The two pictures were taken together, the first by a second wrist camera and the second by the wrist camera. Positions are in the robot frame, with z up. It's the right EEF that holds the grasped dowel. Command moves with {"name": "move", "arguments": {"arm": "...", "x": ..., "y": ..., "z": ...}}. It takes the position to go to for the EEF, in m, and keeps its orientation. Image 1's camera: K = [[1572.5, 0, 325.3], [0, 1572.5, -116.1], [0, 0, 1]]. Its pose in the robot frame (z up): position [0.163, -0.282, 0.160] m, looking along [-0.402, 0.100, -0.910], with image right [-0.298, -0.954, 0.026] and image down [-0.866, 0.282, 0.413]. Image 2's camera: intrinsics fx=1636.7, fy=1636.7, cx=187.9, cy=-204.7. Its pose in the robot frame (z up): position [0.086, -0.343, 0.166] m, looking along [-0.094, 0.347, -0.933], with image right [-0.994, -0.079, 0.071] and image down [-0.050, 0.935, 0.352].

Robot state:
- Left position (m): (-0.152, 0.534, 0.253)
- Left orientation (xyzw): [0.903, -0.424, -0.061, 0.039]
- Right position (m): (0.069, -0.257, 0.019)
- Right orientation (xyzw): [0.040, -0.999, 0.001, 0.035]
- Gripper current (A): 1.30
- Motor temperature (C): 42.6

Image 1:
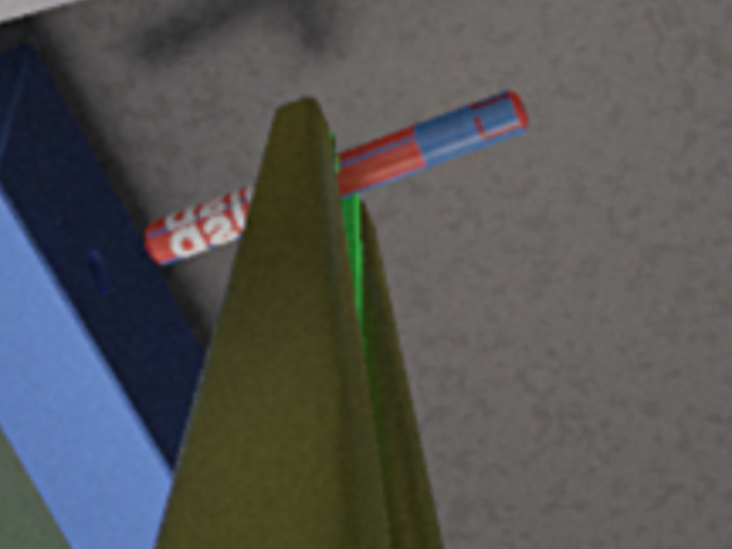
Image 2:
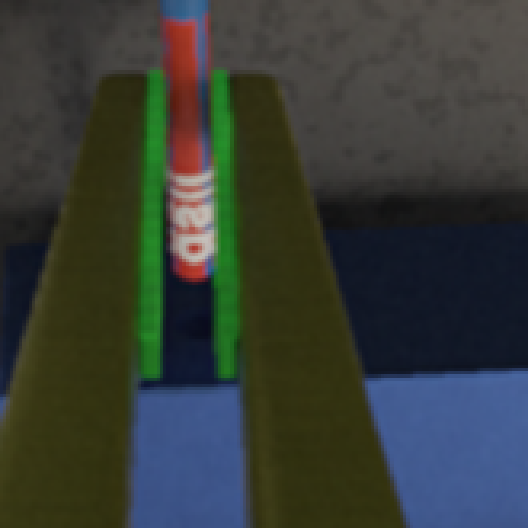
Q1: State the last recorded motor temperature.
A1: 42.6 C
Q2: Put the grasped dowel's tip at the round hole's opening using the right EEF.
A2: {"name": "move", "arguments": {"arm": "right", "x": 0.068, "y": -0.251, "z": 0.020}}
